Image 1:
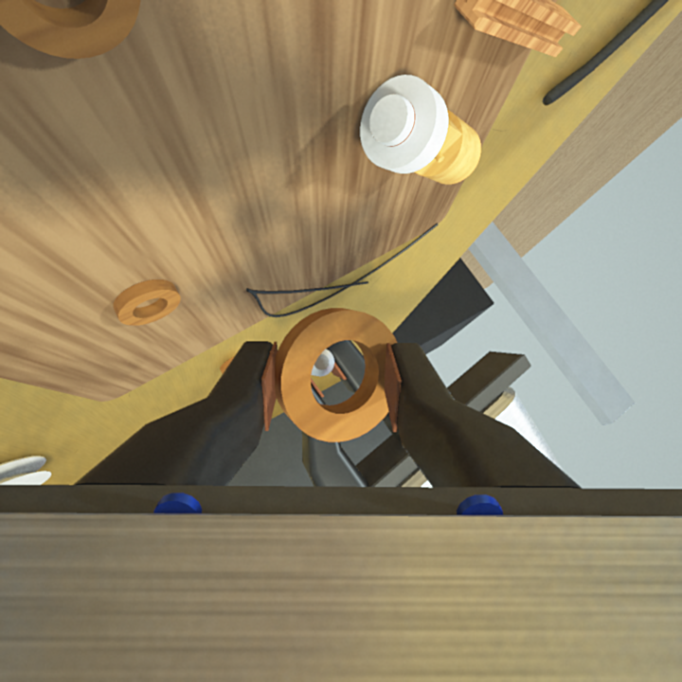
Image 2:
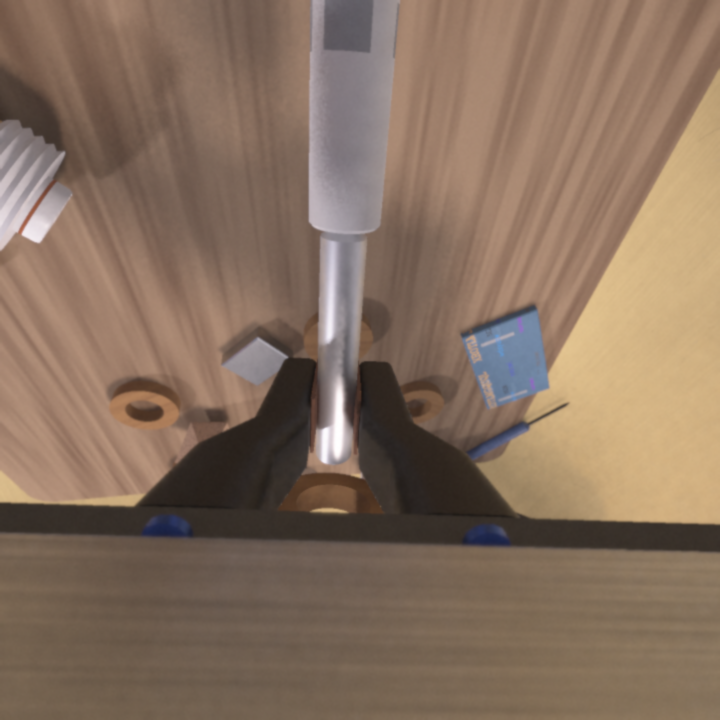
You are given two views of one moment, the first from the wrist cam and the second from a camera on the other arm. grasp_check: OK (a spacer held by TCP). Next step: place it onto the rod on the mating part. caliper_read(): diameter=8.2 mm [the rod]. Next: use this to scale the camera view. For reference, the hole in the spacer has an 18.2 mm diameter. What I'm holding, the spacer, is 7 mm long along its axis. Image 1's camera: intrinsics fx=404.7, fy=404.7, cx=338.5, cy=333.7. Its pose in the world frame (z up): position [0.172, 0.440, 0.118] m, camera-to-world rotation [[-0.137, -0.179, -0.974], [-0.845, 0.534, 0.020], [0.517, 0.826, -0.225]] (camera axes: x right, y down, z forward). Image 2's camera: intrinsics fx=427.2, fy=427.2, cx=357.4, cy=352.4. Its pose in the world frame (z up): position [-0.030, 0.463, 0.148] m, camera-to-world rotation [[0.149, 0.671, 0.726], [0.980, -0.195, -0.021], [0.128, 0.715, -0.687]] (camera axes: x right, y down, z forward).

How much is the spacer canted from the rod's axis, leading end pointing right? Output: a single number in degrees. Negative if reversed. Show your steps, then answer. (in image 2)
Leading end at (333, 503)
10 mm back along its center line: (329, 539)
If it were straight, that would be at (332, 530)
The difference has a component of 2.0 px left
At about 3.95 px/mm, that's 2.0 / 3.95 = 0.5 mm
Its tail end leans asin(0.5 / 10) = 3° that way, so its leading end points right
Final answer: 3

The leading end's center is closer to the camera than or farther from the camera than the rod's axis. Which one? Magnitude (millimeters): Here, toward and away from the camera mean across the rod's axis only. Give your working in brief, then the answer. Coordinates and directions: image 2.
Leading end at (333, 503), rod at (333, 457)
Gap along the axis ≈ 12.8 mm
Pushed straight on, it lands at (335, 464)
Its miss has a component of 7.1 px closer to the camera
Scale that way ≈ 3.08 px/mm
Offset = 7.1 / 3.08 = 2.3 mm
Final answer: 2.3 mm closer

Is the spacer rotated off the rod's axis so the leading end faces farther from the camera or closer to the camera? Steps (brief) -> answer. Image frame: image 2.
Leading end at (333, 503)
10 mm back along its center line: (329, 539)
If it were straight, that would be at (332, 530)
The difference has a component of 10.5 px closer to the camera
At about 3.42 px/mm, that's 10.5 / 3.42 = 3.1 mm
Its tail end leans asin(3.1 / 10) = 18° that way, so its leading end points farther from the camera
Final answer: Farther
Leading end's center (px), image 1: (333, 370)
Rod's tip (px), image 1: (321, 362)
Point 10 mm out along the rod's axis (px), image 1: (328, 361)
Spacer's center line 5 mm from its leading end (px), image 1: (342, 375)
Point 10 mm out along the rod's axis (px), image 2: (332, 488)
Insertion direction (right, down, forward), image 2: [0.06, -0.87, -0.49]
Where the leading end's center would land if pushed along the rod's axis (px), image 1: (324, 369)

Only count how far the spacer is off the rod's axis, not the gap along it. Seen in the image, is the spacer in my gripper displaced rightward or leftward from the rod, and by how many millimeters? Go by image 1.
Rightward, 0.9 mm

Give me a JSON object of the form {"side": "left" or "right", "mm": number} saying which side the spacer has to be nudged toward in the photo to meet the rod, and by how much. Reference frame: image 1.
{"side": "left", "mm": 0.9}
